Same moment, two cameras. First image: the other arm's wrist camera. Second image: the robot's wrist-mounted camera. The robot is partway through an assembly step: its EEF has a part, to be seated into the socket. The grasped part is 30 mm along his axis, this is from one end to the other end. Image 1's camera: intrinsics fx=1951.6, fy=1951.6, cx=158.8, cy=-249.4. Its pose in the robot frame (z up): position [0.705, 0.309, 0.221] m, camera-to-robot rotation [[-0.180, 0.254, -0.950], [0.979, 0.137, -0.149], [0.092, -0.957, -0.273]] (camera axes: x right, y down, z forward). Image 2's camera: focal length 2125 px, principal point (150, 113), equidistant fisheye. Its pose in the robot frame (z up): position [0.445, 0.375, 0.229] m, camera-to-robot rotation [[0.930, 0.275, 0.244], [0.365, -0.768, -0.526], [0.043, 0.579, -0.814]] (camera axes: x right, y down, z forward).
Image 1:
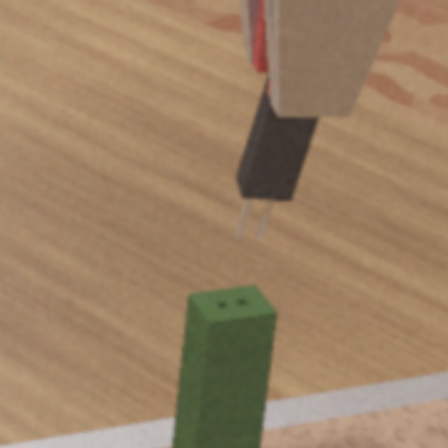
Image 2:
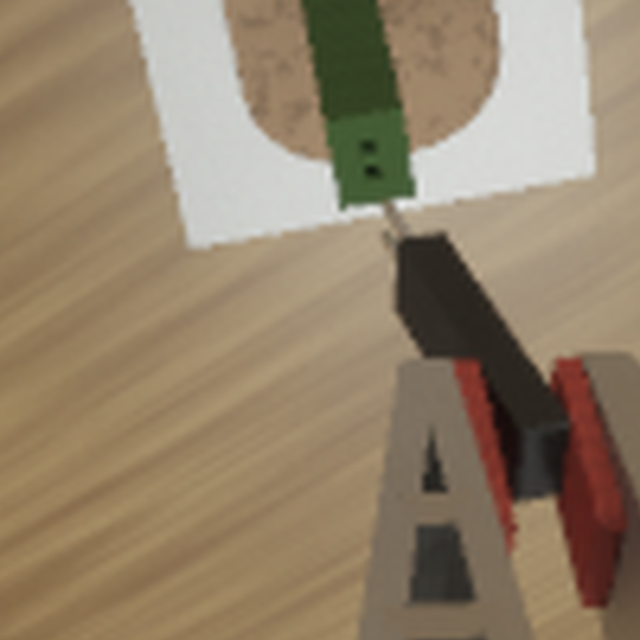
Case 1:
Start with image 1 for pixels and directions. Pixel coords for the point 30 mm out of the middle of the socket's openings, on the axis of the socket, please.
(259, 69)

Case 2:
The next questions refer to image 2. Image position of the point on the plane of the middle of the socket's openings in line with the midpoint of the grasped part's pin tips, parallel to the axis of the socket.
(371, 150)

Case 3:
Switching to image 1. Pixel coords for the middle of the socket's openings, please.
(232, 302)

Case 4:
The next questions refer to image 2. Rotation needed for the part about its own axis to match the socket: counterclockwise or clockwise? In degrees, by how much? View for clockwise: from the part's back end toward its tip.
Hard to tell from this view: somewhere between 4 deg clockwise and 27 deg counterclockwise. I'd look again from closer, or from another side.

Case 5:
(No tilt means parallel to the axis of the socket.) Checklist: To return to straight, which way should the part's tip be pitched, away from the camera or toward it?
The tip should be pitched 3° toward the camera.

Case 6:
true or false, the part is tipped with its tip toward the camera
false

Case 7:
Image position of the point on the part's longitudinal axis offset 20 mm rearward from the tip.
(485, 374)

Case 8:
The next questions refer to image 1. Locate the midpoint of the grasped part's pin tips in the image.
(248, 236)

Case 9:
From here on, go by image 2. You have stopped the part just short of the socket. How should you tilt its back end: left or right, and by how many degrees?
Left, 13°

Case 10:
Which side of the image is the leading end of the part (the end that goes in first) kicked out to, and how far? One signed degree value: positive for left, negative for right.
13°

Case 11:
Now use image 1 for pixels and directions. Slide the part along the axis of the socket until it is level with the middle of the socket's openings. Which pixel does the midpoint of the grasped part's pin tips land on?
(240, 302)

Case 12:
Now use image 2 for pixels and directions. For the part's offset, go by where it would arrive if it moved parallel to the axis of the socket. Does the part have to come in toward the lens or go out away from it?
out

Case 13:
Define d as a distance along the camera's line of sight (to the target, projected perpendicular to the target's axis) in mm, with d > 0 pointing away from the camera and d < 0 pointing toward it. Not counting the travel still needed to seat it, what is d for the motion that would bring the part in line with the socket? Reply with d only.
0.9

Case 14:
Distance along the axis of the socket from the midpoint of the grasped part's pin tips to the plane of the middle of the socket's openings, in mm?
8.7 mm

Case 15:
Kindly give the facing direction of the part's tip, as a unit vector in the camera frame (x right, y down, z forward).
[-0.25, -0.48, 0.84]

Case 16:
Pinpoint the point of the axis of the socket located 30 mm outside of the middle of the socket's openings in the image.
(426, 427)

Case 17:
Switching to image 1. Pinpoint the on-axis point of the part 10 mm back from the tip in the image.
(269, 169)

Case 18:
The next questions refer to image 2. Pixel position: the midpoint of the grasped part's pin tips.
(385, 219)

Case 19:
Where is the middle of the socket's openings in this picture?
(371, 160)

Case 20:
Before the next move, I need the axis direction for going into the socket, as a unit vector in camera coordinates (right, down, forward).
[-0.04, -0.58, 0.81]

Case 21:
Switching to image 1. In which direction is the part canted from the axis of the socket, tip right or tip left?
Left

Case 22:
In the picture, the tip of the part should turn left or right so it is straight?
right
